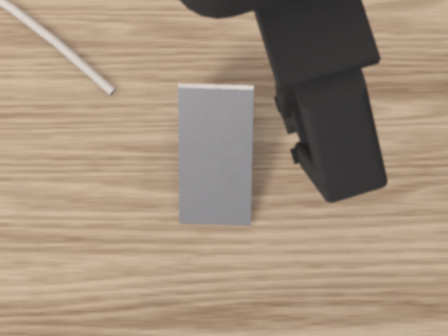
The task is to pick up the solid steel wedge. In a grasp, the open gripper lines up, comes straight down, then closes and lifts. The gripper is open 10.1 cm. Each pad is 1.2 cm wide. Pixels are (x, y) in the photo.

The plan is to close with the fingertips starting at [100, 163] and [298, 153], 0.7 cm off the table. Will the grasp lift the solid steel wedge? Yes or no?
Yes
